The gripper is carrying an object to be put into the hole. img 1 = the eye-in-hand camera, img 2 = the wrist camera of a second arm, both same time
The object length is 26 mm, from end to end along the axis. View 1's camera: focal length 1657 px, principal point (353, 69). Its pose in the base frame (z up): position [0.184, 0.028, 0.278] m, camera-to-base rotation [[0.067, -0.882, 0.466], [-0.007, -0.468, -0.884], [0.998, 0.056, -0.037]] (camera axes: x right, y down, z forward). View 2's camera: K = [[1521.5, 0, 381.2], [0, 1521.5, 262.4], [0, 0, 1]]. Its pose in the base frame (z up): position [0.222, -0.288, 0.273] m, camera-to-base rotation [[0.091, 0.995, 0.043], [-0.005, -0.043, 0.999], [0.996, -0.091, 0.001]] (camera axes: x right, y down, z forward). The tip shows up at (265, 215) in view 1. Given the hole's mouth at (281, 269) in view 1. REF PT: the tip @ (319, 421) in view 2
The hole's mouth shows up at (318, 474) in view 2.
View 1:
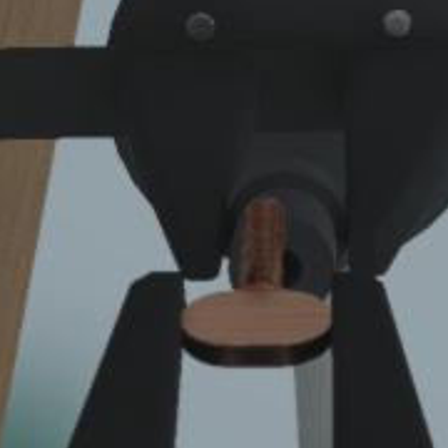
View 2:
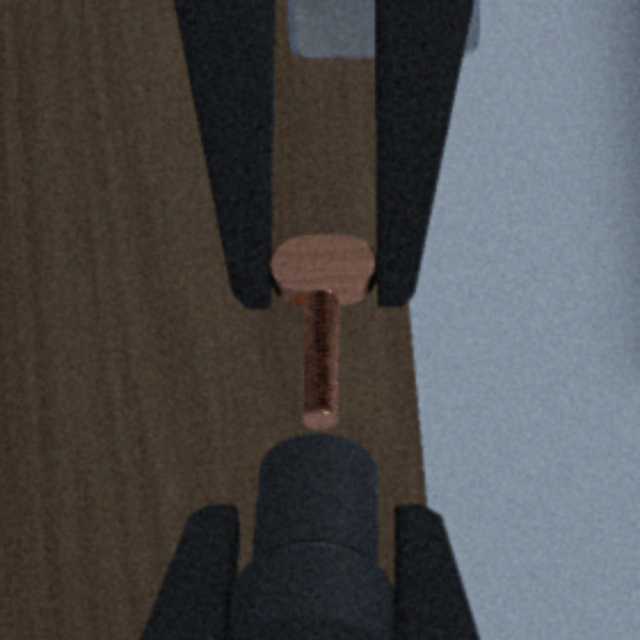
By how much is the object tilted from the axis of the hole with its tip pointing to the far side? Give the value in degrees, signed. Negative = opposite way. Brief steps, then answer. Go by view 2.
Tip at (319, 421)
20 mm back along its center line: (323, 276)
If it were straight, that would be at (324, 300)
The difference has a component of 26.7 px to the near side
At about 6.28 px/mm, that's 26.7 / 6.28 = 4.3 mm
Its rear end leans asin(4.3 / 20) = 12° that way, so its tip points to the far side
Answer: 12
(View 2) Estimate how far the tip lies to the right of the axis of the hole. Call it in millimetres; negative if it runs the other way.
-0.2
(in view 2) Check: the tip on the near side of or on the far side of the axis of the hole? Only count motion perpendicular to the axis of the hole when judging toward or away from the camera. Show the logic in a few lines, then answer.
View 2: tip at (319, 421), hole at (318, 474)
View 1: tip at (265, 215), hole at (281, 269)
Let g be the gap along the axis, d the offset away from view 2's camera, and s the offset to the right in view 2
s ≈ -0.2 mm
In view 2 it looks 5.9 mm out along the axis: 0.75 g - 0.67 d = 5.9
In view 1 it looks -5.0 mm out along the axis: 0.29 g - 0.94 d - 0.17 s = -5.0
Solving: g = 17.5 mm, d = 10.7 mm
Answer: far side
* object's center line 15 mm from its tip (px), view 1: (259, 293)
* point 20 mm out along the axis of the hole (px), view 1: (275, 329)
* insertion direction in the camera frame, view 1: [-0.01, -0.17, 0.98]
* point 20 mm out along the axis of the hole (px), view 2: (324, 334)
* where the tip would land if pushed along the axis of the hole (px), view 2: (314, 545)
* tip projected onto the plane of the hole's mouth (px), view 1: (271, 173)
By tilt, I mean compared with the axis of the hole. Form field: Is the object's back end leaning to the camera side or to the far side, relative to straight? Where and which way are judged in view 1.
The back end leans 12° to the far side.
